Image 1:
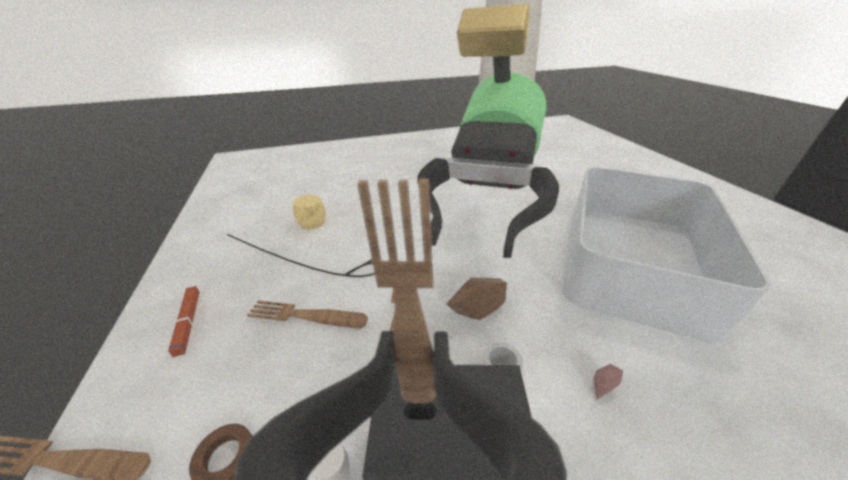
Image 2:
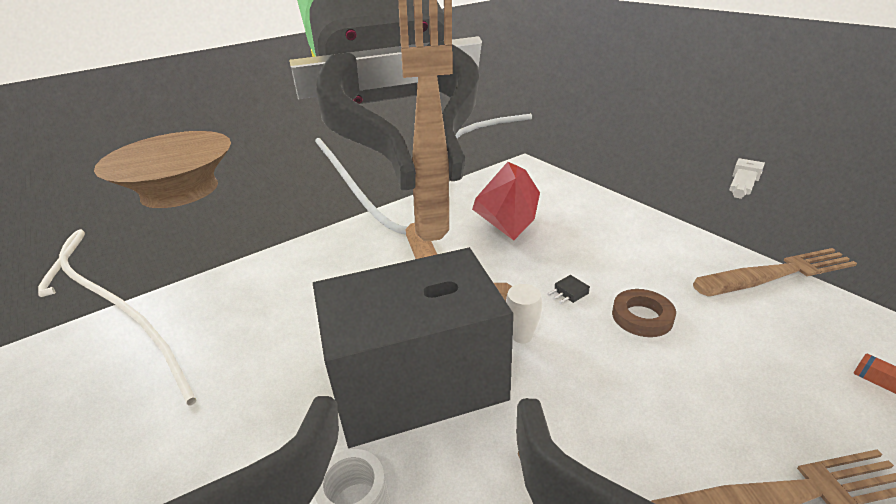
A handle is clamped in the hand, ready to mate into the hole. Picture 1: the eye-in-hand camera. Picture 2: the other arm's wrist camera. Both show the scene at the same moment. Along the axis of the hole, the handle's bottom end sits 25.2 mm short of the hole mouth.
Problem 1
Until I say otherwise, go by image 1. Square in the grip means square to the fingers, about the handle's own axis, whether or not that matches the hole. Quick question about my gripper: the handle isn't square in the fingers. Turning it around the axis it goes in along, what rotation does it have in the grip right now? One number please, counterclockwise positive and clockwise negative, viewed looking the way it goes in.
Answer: -3°

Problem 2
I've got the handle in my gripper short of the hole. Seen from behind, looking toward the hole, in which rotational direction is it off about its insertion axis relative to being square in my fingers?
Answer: Clockwise
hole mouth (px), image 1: (420, 410)
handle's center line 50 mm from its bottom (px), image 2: (429, 131)
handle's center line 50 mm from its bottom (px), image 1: (410, 327)
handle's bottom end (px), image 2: (432, 238)
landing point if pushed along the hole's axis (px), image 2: (436, 282)

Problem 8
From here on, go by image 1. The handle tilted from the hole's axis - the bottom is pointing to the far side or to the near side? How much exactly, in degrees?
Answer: 0°

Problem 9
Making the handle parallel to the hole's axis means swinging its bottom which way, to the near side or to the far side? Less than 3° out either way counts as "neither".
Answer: neither
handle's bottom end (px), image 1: (419, 397)
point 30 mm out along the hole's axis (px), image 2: (436, 235)

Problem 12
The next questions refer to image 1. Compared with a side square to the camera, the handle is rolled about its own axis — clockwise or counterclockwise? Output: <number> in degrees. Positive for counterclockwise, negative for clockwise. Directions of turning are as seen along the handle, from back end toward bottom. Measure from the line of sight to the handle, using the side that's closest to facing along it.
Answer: -12
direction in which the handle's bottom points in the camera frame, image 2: [0.01, 0.83, 0.56]
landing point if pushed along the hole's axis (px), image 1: (420, 423)
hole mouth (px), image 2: (440, 289)

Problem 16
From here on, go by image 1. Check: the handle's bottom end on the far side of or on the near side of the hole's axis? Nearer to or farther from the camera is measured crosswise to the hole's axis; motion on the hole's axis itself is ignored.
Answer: near side

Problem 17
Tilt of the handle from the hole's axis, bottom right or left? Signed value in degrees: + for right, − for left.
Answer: 2
